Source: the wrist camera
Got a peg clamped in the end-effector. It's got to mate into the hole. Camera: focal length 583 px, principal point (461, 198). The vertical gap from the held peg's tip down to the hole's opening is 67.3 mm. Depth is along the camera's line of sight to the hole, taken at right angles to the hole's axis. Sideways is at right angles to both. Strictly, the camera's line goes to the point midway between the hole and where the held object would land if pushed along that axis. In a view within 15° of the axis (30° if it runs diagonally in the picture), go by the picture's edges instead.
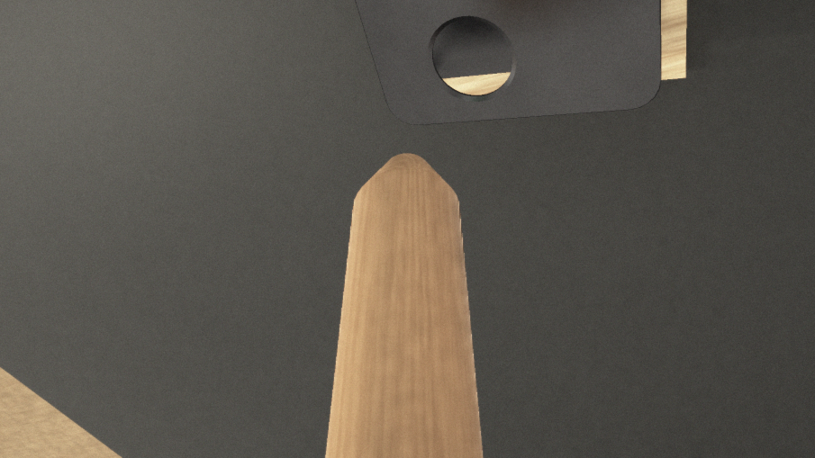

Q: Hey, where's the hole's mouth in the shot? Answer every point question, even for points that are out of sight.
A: (471, 60)
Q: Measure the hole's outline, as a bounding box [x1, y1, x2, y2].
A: [431, 20, 511, 97]
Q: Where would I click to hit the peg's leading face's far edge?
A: (399, 187)
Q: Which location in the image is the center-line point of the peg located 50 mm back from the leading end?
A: (406, 318)
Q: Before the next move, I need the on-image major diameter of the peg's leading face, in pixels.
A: 45 px
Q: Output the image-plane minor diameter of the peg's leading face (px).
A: 35 px
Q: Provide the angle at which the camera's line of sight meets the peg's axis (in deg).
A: 39 degrees
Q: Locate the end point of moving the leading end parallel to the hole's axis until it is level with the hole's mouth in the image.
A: (461, 67)
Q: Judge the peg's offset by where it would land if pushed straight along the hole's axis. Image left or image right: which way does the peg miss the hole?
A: Image left
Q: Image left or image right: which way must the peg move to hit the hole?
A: Image right
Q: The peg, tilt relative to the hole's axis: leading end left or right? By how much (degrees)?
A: left, 17 degrees
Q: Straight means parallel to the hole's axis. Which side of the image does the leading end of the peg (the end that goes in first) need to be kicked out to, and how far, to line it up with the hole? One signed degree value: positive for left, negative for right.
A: -17°
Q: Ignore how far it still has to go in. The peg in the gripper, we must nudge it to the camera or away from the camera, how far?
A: To the camera, 4.2 mm.
